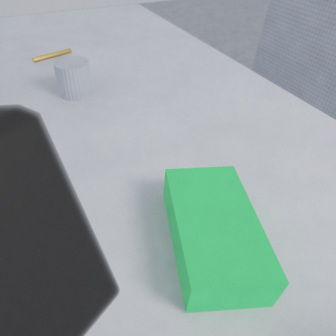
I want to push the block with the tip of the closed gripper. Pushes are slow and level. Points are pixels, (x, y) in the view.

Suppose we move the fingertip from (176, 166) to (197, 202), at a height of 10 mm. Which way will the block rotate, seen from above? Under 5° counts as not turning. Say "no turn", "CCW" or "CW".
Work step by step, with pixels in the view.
In the view, it goes mostly down.
The center of mass is at (212, 229).
The push's line passes through the center of mass.
Pushing down, through the center of mass, slides it with almost no turn.
Answer: no turn
